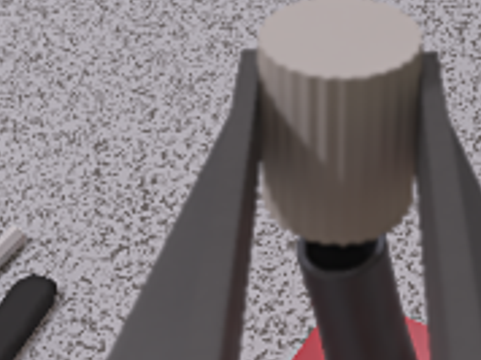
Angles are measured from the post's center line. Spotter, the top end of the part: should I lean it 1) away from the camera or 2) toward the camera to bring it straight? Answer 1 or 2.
2

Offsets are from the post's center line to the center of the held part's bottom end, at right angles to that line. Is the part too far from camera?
No

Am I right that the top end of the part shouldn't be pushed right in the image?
Yes

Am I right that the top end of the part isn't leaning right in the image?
No

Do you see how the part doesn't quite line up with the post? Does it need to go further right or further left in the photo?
It needs to go further left.

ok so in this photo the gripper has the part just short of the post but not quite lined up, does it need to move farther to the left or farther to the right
farther to the left

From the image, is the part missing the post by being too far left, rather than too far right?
No
